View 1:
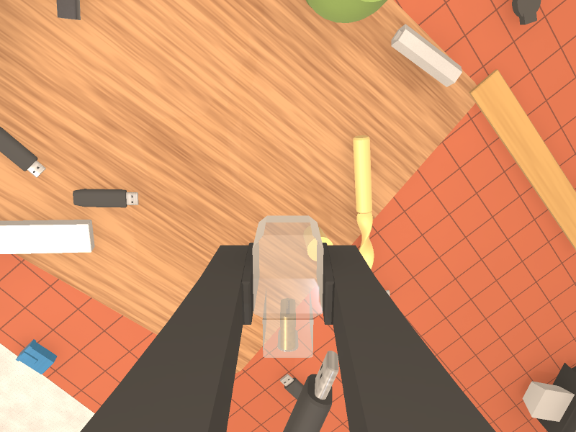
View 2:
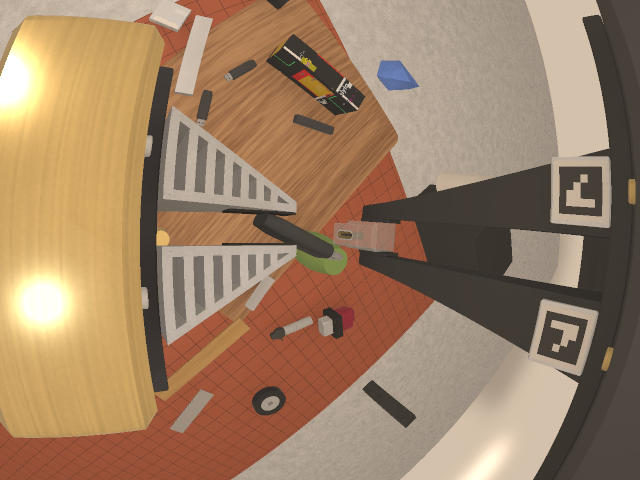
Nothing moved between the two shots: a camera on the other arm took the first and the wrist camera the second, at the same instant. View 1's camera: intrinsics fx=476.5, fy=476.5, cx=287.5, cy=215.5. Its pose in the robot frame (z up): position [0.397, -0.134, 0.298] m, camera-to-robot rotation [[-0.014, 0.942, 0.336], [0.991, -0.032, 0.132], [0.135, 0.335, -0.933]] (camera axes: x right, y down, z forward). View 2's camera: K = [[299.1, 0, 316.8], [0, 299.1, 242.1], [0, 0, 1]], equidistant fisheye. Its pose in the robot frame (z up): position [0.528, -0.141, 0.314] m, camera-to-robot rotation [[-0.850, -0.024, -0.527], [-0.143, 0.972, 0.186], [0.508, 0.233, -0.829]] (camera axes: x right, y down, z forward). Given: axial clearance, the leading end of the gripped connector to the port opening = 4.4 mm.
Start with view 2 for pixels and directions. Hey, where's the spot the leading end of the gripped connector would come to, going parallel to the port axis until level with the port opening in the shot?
[343, 257]
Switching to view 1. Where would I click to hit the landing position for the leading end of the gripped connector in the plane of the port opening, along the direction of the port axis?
[333, 340]
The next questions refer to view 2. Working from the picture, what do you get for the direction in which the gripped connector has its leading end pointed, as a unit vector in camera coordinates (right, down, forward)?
[0.70, 0.37, 0.61]
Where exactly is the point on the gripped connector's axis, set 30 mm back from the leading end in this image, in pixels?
[278, 228]
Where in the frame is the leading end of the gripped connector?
[335, 257]
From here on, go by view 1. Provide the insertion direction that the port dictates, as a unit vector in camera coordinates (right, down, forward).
[0.00, -0.97, -0.24]
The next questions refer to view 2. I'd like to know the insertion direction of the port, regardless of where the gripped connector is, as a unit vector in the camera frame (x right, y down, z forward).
[0.79, 0.00, 0.61]
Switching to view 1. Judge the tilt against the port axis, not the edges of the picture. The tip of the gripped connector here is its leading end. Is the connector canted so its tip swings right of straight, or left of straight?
Right
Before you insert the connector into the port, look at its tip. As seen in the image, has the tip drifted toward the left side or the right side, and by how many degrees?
The right side, 22 degrees
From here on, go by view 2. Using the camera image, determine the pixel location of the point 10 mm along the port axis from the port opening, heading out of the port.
[326, 234]
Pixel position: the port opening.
[344, 234]
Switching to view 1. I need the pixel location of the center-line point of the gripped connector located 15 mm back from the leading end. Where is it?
[305, 420]
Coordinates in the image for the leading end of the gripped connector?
[333, 360]
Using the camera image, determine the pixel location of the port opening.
[288, 339]
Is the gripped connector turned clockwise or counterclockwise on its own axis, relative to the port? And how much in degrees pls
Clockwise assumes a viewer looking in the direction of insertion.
Counterclockwise, 6 degrees
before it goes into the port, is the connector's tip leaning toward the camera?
no
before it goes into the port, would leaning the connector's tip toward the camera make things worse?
no
